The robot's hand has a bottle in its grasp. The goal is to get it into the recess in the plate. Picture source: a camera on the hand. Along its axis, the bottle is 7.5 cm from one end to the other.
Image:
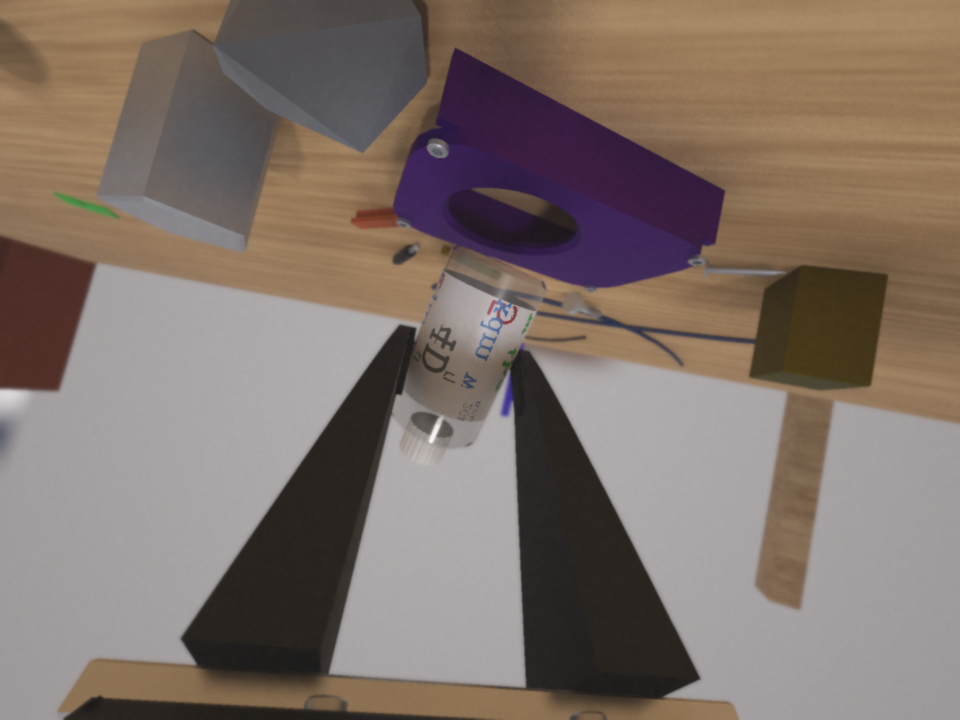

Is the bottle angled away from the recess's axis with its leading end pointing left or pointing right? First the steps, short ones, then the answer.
Leading end at (502, 262)
50 mm back along its center line: (445, 394)
If it were straight, that would be at (468, 414)
The difference has a component of 28.5 px left
At about 2.96 px/mm, that's 28.5 / 2.96 = 9.6 mm
Its back end leans asin(9.6 / 50) = 11° that way, so its leading end points right
Answer: Right
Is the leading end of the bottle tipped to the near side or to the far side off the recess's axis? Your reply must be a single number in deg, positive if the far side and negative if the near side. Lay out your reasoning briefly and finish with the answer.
If it were straight, the bottle would be seen about 72° from end-on
It's seen about 91° from end-on
Its back end leans 91 - 72 = 19° to the far side, so its leading end points to the near side
Answer: -19
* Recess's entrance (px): (510, 227)
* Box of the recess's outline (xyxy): [447, 192, 575, 253]
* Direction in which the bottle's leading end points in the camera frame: [0.39, -0.88, -0.26]
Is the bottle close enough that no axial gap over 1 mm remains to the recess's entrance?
No
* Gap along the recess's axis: 12.0 mm
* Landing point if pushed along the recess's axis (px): (510, 227)
